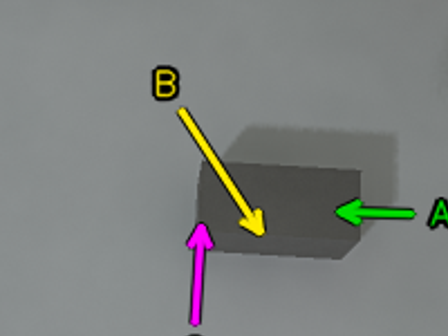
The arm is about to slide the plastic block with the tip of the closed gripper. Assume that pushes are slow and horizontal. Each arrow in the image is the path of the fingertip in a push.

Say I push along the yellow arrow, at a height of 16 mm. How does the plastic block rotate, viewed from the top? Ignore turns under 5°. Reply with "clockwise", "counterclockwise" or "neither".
counterclockwise
